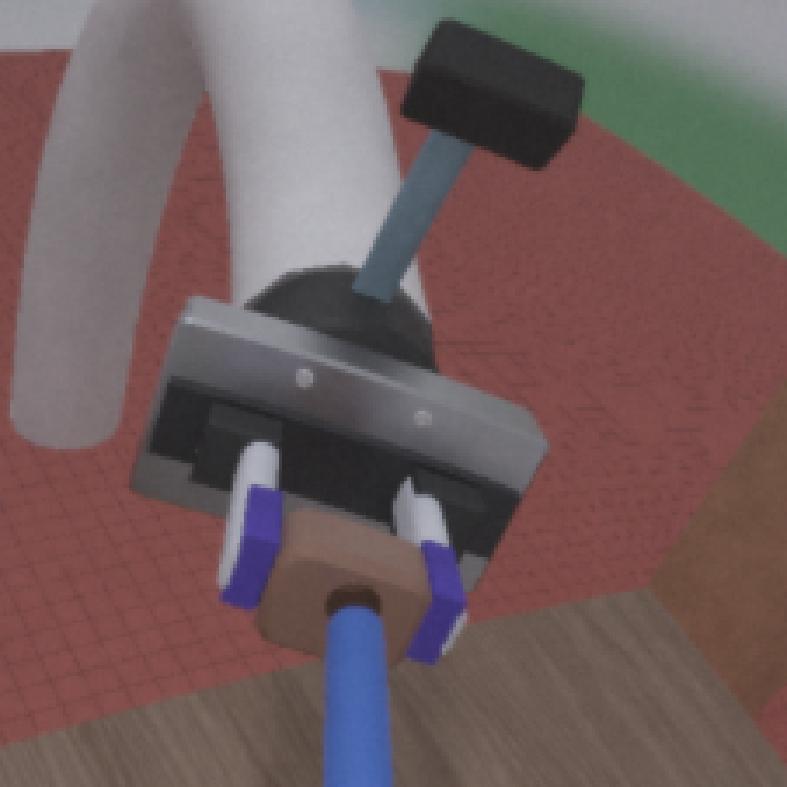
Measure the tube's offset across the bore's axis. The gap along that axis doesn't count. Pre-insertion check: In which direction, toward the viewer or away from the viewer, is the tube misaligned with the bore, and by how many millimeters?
Away from the viewer, 2 mm

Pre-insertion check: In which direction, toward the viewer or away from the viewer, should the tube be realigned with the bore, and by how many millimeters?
Toward the viewer, 2 mm

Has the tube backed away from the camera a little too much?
Yes

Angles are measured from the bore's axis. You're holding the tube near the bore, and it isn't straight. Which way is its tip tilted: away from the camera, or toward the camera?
away

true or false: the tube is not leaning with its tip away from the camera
false

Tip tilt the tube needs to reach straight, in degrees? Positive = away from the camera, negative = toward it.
-3°
